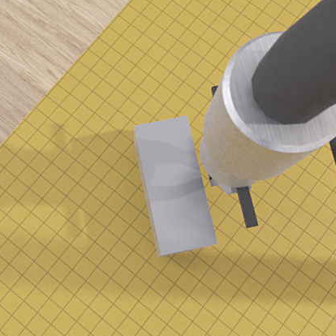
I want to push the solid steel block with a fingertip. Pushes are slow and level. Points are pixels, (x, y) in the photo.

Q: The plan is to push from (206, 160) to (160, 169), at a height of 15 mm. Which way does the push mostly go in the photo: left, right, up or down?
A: left

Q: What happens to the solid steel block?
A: It slides, and turns counterclockwise by about 20° (seen from above).
